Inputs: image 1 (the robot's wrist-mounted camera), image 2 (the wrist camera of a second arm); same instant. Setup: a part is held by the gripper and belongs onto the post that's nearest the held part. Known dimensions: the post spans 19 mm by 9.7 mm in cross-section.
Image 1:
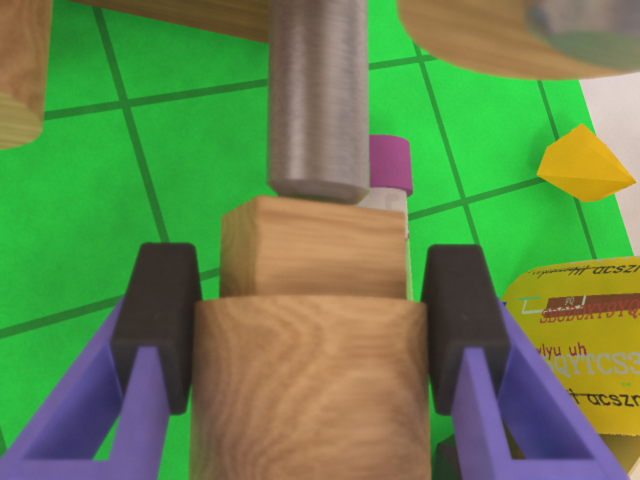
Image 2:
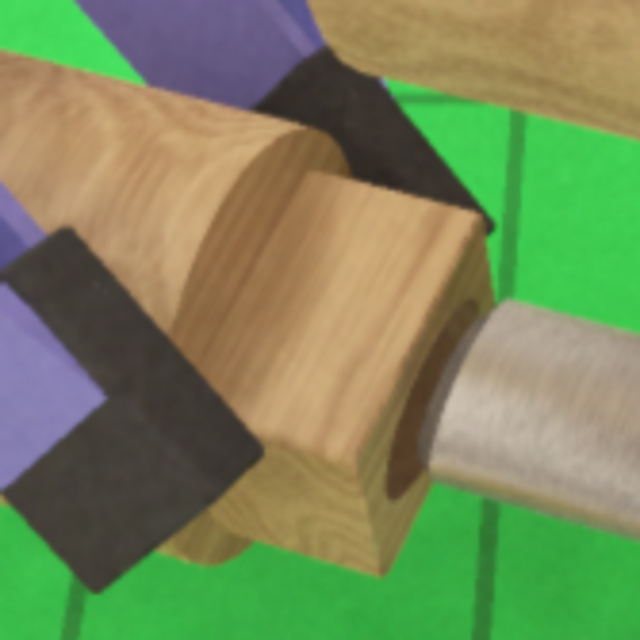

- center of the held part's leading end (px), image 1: x=312, y=214
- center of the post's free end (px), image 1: x=318, y=199
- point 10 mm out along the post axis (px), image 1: x=318, y=257
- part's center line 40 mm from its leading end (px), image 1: x=310, y=454
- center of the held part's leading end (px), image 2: x=433, y=398
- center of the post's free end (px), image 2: x=451, y=384
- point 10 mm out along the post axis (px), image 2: x=343, y=353
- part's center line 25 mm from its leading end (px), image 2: x=170, y=325
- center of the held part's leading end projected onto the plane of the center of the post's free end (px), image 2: x=454, y=404
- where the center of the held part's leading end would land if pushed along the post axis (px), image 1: x=312, y=203

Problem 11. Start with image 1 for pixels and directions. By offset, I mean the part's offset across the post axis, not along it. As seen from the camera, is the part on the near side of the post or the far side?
far

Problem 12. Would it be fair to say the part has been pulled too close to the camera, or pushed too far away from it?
pushed

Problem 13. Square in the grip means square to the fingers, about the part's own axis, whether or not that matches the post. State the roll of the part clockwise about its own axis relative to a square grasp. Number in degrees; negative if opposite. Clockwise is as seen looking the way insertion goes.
26

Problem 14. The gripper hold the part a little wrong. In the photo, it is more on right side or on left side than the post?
Left side

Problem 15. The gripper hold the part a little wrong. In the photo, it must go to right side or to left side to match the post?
Right side

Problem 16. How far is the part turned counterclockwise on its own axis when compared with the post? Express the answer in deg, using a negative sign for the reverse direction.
-2

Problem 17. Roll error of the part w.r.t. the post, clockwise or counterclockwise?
clockwise
